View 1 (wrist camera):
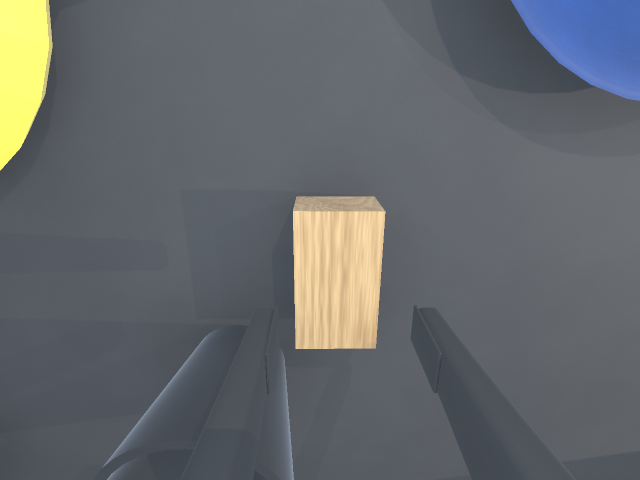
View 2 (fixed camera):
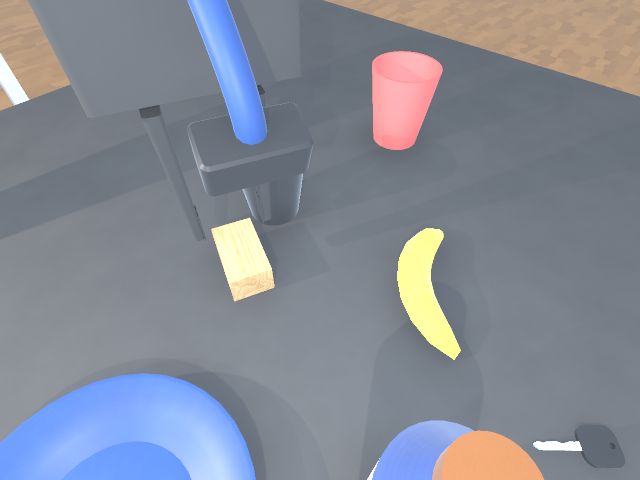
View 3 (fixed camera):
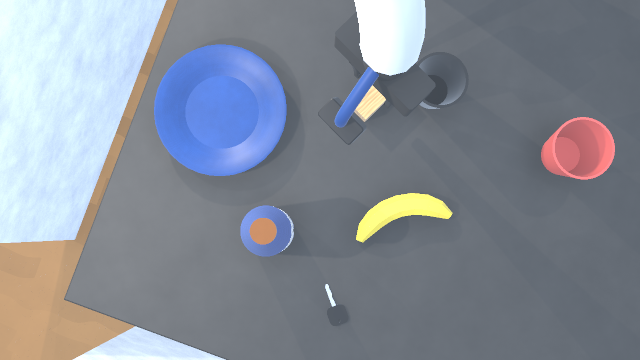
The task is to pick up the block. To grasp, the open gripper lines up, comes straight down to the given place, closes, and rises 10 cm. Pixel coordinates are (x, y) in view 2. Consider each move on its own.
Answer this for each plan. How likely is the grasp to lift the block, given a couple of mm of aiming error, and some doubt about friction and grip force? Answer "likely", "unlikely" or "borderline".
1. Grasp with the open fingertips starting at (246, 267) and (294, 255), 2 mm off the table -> unlikely
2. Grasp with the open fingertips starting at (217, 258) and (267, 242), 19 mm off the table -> likely
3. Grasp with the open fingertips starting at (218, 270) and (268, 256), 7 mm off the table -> likely
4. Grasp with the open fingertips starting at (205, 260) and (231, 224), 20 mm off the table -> unlikely
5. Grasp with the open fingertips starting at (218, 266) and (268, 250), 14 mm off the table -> likely
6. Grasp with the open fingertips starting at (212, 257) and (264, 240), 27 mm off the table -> borderline
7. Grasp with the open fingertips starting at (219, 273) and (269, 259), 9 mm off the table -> likely
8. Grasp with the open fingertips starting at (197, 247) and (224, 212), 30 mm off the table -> unlikely
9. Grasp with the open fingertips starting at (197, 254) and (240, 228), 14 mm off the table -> unlikely
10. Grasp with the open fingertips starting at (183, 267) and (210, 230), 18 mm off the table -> unlikely
